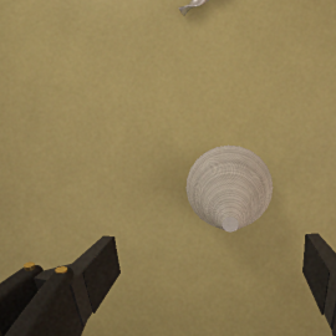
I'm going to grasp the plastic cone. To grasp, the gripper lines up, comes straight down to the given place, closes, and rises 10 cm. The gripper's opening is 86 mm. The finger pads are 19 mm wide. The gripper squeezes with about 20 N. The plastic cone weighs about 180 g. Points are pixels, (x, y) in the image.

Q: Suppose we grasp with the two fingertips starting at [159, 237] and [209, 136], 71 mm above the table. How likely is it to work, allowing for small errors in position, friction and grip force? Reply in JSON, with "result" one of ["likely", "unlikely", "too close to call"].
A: {"result": "unlikely"}
